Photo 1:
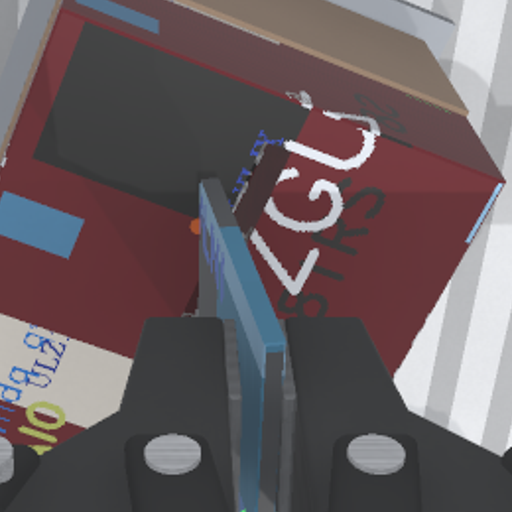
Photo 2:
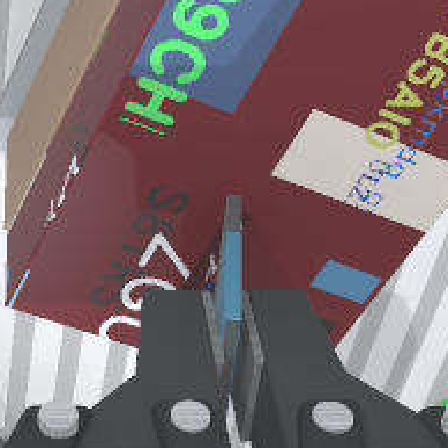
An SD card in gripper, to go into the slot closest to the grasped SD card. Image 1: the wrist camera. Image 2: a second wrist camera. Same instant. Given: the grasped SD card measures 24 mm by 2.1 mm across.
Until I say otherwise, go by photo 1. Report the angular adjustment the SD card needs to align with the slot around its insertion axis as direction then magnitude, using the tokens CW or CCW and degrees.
CW 22

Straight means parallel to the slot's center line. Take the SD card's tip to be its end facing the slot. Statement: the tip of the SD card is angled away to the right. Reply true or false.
false

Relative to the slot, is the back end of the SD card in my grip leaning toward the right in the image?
Yes

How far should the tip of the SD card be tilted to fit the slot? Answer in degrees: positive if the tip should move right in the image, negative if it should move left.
+9°

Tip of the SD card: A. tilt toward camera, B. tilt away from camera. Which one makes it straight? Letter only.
B

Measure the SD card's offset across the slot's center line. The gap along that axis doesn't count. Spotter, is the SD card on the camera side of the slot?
No

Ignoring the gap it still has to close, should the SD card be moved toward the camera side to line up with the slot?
Yes

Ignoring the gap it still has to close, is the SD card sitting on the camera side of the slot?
No

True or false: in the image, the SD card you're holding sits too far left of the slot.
True

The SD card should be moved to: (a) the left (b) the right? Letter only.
b
